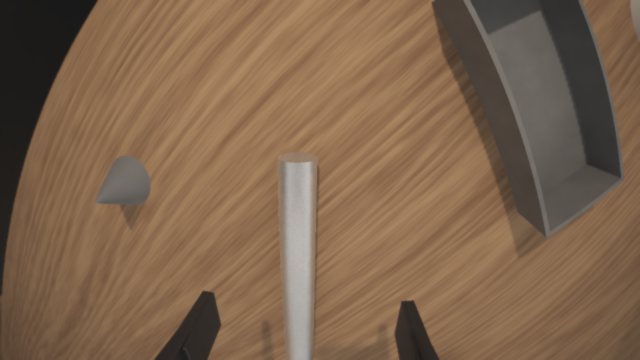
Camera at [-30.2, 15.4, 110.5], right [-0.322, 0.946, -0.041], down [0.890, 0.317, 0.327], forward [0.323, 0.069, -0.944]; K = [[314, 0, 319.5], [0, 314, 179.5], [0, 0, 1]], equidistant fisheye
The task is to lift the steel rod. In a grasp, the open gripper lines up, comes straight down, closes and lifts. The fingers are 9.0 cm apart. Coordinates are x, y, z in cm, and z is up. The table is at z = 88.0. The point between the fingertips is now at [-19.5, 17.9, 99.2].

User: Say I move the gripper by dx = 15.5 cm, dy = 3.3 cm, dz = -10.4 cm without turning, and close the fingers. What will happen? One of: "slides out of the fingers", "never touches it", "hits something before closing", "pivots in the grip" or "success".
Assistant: pivots in the grip

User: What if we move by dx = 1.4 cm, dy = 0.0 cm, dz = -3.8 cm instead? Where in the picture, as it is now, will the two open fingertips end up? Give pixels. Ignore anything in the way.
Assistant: [232, 284] and [377, 291]

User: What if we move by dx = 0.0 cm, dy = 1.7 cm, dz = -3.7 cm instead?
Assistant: [262, 277] and [412, 280]

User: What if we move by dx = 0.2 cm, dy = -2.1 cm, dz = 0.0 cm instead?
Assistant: [180, 297] and [357, 312]

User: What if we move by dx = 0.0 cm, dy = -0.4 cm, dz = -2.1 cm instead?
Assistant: [221, 282] and [384, 289]
